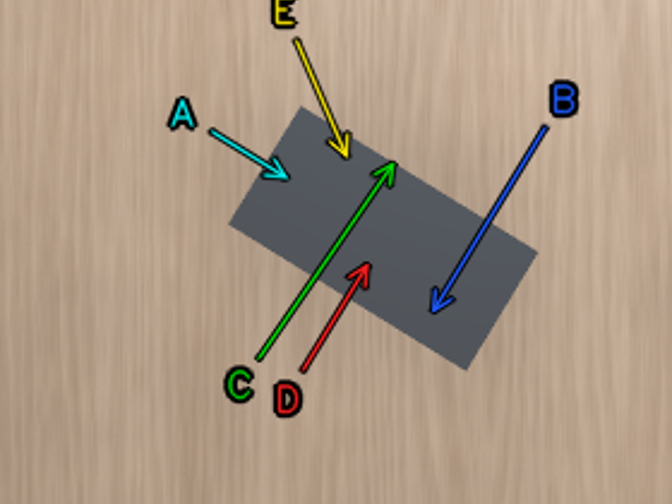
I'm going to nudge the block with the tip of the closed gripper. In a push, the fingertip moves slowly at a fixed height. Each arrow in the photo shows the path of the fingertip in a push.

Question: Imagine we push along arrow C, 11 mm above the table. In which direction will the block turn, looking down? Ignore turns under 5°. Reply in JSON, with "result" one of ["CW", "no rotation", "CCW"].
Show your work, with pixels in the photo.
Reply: The push goes from (258, 358) to (392, 164).
In the photo, it goes mostly up.
The center of mass is at (378, 234).
The push's line passes left of the center of mass.
Pushing up, left of the center of mass, turns it clockwise.
Answer: {"result": "CW"}
